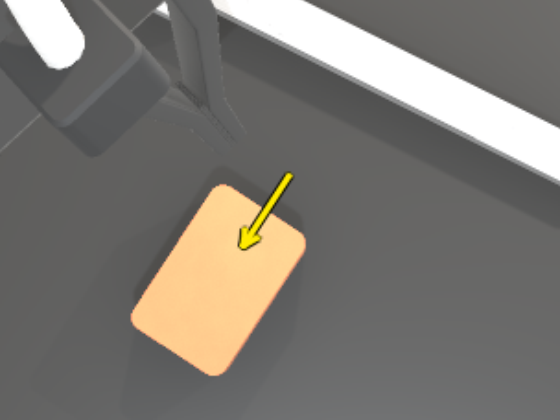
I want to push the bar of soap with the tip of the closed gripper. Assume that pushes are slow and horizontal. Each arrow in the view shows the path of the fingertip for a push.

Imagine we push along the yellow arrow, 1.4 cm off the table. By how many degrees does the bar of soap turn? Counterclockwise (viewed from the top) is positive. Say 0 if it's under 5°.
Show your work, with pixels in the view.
The push goes from (289, 175) to (243, 246).
In the view, it goes mostly down.
The center of mass is at (220, 281).
The push's line passes through the center of mass.
Pushing down, through the center of mass, slides it with almost no turn.
Answer: 0
